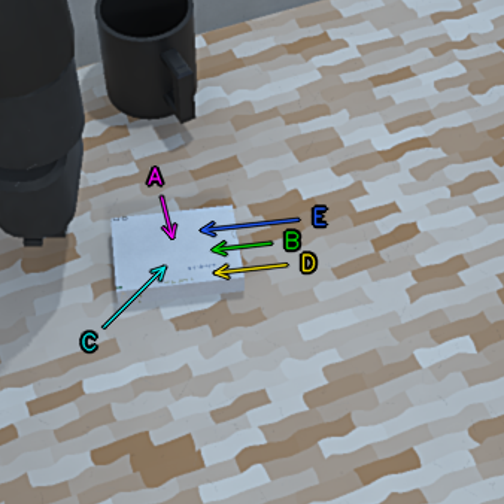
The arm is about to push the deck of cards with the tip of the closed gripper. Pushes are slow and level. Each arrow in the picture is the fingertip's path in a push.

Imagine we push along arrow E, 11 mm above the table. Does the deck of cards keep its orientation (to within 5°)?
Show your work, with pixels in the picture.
The push goes from [298, 219] to [201, 230].
In the picture, it goes mostly left.
The center of mass is at [176, 254].
The push's line passes above the center of mass.
Pushing left, above the center of mass, turns it counterclockwise.
Answer: No.
